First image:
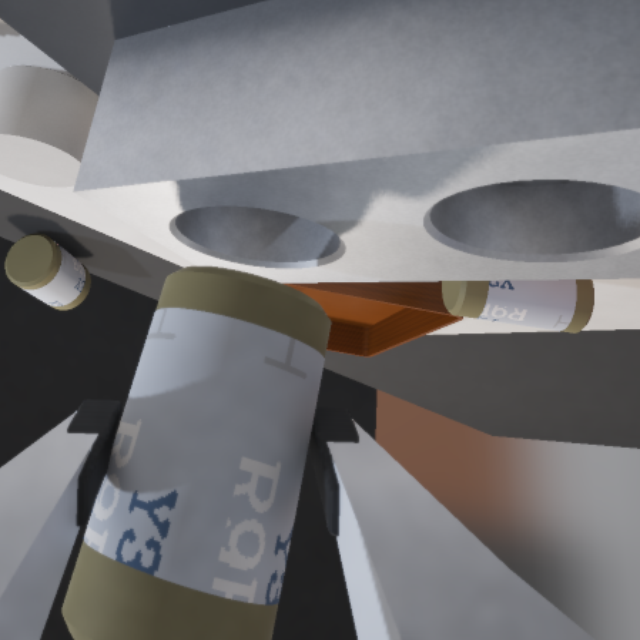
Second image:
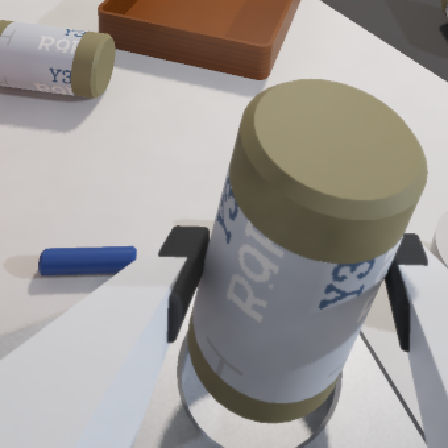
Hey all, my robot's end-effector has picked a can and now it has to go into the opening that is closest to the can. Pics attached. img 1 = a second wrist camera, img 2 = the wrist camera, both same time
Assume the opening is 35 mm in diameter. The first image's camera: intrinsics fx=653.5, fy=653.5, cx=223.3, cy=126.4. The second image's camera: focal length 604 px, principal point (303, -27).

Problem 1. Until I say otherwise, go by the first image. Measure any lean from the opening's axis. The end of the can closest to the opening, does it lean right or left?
It leans right.
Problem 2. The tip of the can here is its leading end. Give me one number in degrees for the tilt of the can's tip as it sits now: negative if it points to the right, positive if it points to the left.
-7°
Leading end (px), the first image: (249, 293)
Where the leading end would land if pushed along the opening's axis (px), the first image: (256, 236)
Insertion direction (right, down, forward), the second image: [-0.13, 0.89, 0.44]
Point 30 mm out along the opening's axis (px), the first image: (236, 391)
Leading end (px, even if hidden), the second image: (264, 341)
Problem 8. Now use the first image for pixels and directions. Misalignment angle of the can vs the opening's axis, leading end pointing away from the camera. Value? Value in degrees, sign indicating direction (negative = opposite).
0
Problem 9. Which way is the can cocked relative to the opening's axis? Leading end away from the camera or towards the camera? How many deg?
0 degrees
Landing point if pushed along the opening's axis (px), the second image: (259, 375)
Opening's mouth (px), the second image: (260, 363)
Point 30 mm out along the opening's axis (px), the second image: (274, 274)
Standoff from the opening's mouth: 11.9 mm
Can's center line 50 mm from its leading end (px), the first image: (175, 588)
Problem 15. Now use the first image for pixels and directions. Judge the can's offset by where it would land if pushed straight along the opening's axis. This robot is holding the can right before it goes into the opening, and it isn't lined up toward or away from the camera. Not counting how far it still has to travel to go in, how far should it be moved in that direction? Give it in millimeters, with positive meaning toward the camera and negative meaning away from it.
-2.5 mm
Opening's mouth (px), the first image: (256, 240)
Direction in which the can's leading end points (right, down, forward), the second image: [-0.24, 0.87, 0.43]
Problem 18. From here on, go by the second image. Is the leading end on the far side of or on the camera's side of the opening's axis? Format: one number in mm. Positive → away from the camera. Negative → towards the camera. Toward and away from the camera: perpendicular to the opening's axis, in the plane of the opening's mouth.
-2.5
